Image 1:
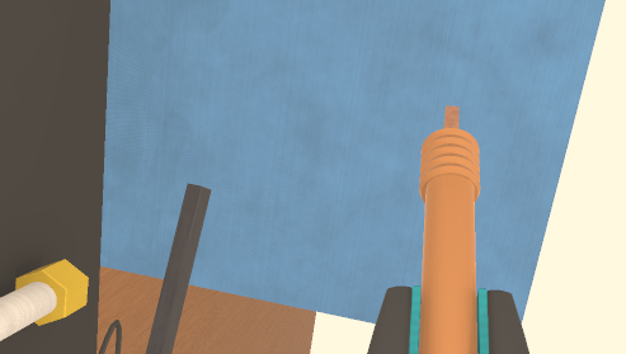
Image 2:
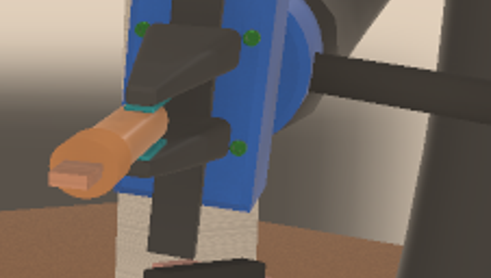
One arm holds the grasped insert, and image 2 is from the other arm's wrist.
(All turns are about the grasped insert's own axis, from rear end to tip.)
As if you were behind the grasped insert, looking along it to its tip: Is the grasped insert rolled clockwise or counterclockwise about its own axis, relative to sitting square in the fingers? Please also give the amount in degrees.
clockwise, 3 deg
